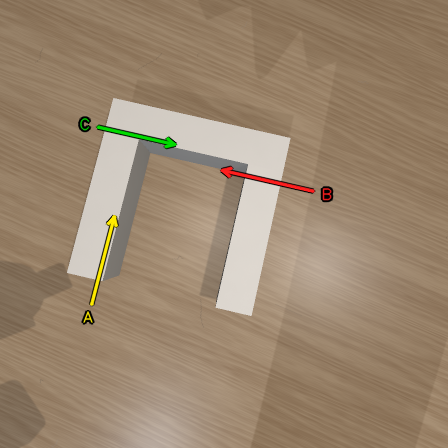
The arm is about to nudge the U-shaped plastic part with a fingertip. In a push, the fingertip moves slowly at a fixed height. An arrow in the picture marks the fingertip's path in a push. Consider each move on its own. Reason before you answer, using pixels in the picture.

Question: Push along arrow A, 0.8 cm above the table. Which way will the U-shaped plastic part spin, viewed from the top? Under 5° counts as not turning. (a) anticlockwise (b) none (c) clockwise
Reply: Center of mass: [187, 191]
Path: [91, 304] to [114, 217]
Looking along the push, its line passes 5.6 cm left of the center of mass.
Pushing on the left turns it clockwise.
Answer: c

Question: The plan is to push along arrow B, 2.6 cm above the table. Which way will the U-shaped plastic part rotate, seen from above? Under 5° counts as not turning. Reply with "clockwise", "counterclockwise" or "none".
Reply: Center of mass: [187, 191]
Path: [312, 191] to [222, 170]
Looking along the push, its line passes 2.0 cm right of the center of mass.
Pushing on the right turns it counterclockwise.
Answer: counterclockwise
